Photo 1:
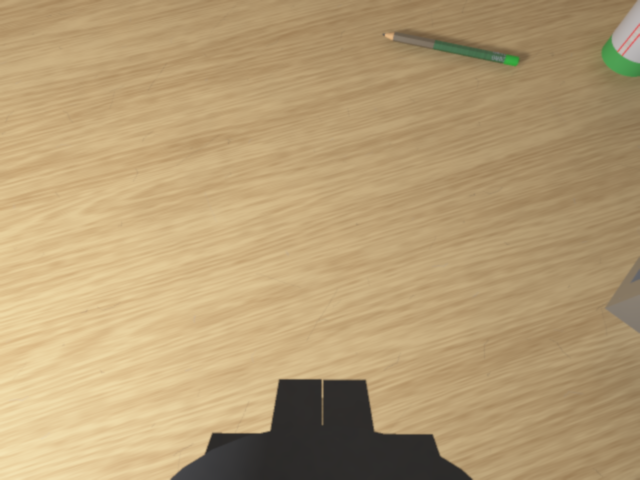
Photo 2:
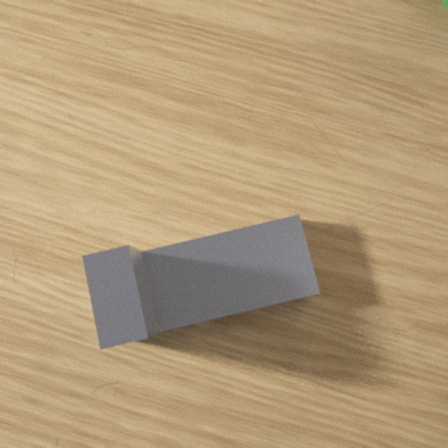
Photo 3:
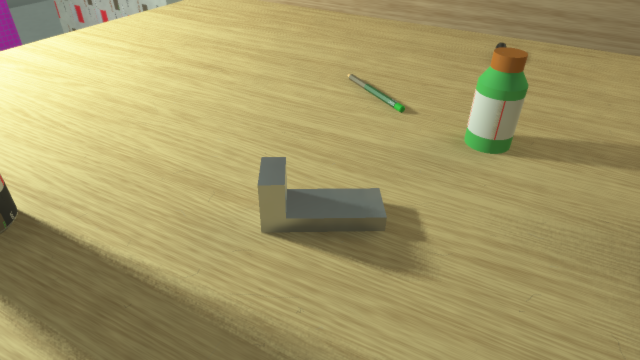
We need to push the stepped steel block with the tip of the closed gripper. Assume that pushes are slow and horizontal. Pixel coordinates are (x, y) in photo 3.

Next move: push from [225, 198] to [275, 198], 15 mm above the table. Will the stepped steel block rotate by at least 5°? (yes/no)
no
